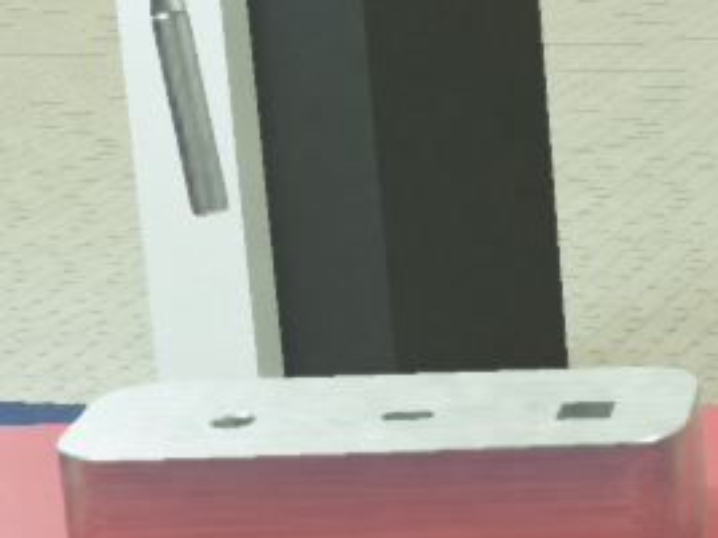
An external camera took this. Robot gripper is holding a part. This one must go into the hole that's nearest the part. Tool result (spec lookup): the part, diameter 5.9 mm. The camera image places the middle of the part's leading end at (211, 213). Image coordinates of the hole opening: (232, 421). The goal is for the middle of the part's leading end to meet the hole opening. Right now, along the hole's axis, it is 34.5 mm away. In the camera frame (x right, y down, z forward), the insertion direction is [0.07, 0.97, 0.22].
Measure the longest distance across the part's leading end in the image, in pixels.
31

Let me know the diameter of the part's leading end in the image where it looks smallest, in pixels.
4

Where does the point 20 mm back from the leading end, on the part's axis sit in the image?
(184, 86)

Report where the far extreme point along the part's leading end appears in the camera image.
(211, 211)

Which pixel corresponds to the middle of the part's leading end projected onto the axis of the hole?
(210, 209)

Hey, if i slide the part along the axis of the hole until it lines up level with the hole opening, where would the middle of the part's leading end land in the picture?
(233, 426)

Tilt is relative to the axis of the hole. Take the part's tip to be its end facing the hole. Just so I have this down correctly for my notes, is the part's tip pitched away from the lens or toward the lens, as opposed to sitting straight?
Toward

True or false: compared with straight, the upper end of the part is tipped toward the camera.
False

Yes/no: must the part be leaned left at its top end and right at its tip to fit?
no

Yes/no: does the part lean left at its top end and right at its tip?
yes

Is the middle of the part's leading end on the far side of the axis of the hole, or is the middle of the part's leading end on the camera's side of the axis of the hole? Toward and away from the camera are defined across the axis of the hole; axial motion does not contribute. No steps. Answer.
camera's side

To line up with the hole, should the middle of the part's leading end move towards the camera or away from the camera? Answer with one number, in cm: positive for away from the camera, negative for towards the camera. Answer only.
0.3
